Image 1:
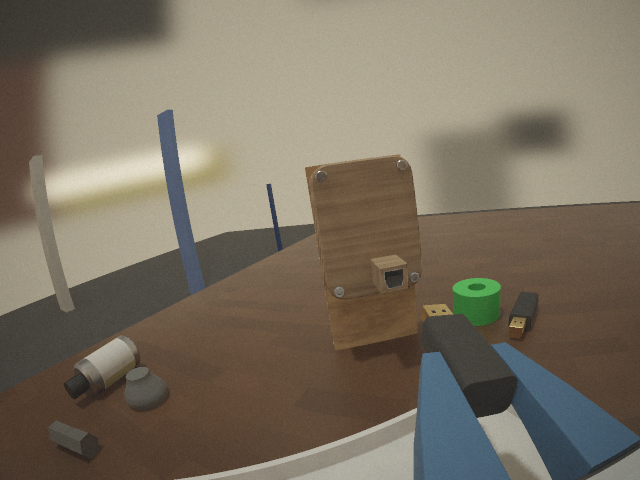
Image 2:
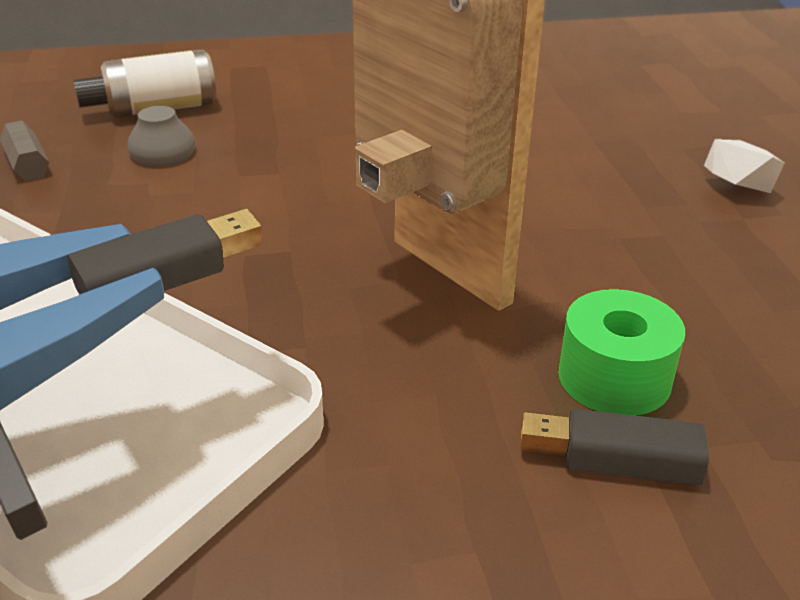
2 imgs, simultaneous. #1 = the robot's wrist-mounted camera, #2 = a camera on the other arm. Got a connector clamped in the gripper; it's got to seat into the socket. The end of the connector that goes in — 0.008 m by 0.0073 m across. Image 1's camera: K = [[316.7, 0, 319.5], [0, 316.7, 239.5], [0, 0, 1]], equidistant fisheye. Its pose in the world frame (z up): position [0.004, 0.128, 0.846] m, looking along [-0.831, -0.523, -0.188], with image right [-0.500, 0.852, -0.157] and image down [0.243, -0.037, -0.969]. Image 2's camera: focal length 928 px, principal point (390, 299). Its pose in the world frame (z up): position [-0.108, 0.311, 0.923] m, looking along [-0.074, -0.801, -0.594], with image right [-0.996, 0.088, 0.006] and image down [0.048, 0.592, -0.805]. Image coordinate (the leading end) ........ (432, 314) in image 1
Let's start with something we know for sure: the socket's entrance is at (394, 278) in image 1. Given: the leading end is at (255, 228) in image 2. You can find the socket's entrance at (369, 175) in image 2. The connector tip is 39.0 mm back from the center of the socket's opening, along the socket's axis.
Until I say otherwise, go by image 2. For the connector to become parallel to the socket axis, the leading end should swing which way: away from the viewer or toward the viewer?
away
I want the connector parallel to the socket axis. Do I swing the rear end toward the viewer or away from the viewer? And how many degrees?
5° toward
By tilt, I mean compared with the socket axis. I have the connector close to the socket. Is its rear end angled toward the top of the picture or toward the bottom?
Top
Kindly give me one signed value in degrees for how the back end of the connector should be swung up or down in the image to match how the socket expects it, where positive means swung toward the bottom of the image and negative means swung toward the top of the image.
+3°
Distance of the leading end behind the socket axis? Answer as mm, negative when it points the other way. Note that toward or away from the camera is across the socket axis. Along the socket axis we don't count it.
-1
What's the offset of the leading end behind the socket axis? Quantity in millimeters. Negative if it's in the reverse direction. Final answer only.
-1
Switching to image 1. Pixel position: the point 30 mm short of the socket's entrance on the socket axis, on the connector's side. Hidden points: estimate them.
(417, 303)
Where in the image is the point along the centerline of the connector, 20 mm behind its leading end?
(451, 343)
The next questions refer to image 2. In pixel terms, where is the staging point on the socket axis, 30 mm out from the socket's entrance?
(279, 210)
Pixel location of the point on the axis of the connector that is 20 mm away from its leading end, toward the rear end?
(181, 251)
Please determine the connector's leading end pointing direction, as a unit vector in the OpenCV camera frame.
[0.84, -0.32, 0.44]
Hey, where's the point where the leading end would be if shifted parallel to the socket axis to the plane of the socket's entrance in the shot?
(373, 181)
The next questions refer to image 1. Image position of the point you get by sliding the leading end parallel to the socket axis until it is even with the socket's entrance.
(398, 280)
